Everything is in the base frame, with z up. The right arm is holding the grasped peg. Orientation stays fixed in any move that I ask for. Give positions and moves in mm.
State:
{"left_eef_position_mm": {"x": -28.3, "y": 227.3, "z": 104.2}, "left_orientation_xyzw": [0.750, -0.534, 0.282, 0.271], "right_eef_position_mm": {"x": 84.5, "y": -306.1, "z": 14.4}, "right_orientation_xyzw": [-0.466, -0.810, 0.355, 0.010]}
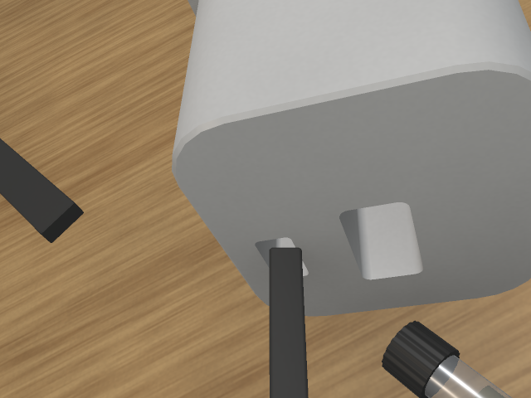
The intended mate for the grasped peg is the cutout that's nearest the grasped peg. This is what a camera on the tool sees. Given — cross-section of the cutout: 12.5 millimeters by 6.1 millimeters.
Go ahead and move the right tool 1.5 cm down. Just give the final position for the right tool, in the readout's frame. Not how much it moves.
{"x": 84.5, "y": -306.1, "z": -0.6}
